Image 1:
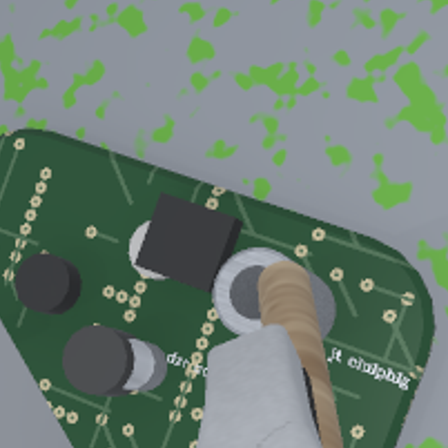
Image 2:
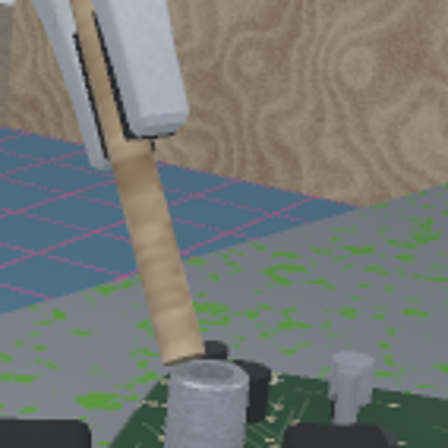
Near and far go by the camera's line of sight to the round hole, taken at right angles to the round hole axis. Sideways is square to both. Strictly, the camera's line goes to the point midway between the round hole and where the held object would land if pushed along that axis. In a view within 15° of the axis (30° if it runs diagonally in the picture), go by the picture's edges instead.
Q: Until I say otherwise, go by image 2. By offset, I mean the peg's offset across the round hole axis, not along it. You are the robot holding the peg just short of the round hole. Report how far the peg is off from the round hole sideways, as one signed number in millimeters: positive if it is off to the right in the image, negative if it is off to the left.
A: -3 mm

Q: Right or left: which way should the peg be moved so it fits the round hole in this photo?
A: right

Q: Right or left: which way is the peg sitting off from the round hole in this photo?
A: left

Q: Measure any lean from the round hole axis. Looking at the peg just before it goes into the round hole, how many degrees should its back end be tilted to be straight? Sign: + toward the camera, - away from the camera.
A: +29°

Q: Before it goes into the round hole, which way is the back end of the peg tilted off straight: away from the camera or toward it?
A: The back end is tilted 29° away from the camera.

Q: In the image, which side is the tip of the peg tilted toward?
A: Right

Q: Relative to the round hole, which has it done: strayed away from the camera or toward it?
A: toward

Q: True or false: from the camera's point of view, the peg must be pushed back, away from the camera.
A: True
